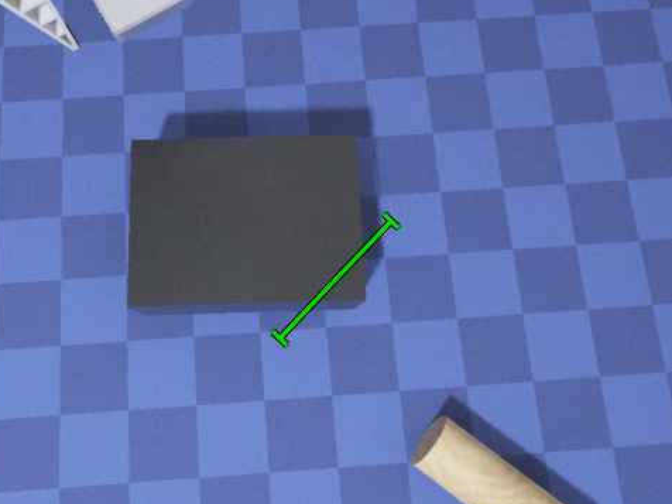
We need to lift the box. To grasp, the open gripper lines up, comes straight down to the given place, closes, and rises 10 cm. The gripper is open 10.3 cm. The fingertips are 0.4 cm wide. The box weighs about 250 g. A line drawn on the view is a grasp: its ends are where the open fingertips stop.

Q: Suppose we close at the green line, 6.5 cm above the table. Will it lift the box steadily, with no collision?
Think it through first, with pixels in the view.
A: Open fingertips: (279, 338) and (391, 220)
Way in: clear.
Between the pads: nothing. They close 0.3 cm short of it.
Answer: No
